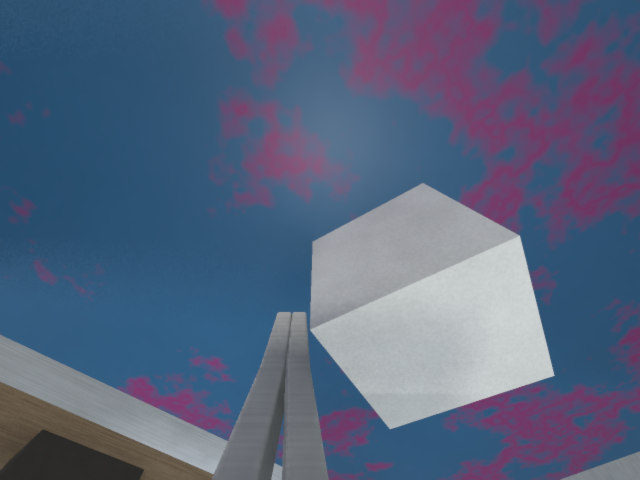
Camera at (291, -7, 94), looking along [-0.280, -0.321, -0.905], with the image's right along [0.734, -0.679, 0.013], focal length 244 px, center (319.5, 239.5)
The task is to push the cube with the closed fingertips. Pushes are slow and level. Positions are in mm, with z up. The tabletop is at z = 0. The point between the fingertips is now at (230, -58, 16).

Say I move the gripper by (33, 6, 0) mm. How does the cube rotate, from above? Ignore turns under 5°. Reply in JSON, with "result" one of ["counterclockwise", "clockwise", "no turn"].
{"result": "clockwise"}

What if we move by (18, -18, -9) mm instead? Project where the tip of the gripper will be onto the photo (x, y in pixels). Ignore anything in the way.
(349, 314)

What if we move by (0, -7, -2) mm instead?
(304, 333)

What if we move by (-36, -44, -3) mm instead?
(304, 402)
